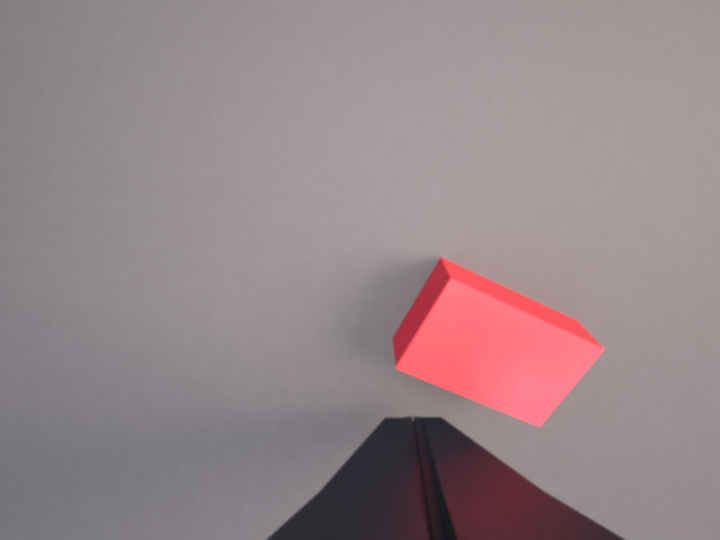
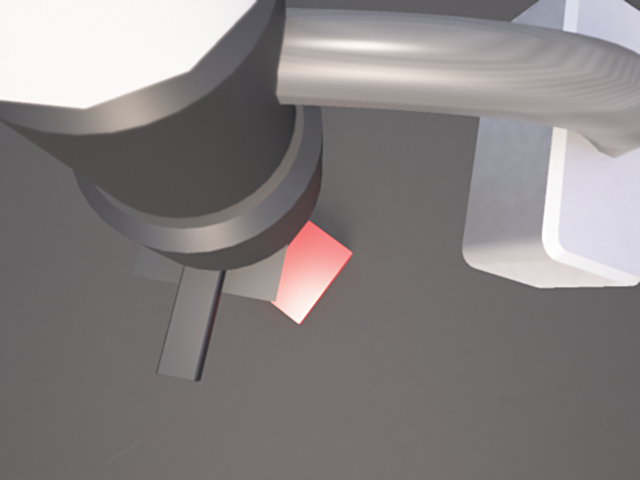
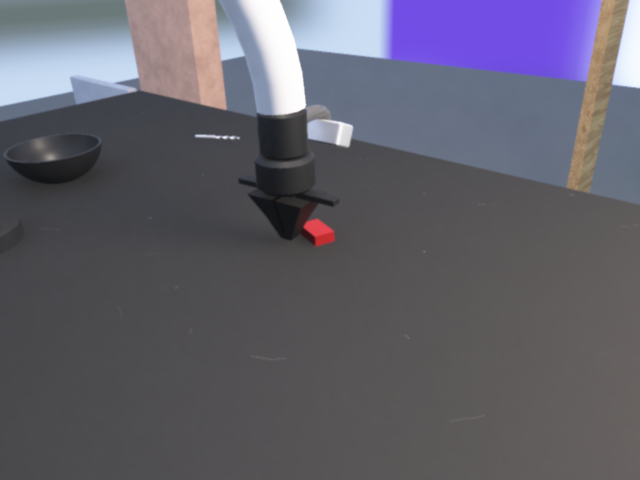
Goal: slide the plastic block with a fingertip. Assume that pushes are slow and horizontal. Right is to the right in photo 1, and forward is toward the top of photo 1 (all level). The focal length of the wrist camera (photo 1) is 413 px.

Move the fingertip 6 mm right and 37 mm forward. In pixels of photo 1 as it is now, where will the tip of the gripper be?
(450, 290)

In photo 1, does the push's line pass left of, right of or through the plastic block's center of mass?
Left of it

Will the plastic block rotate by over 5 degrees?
Yes.
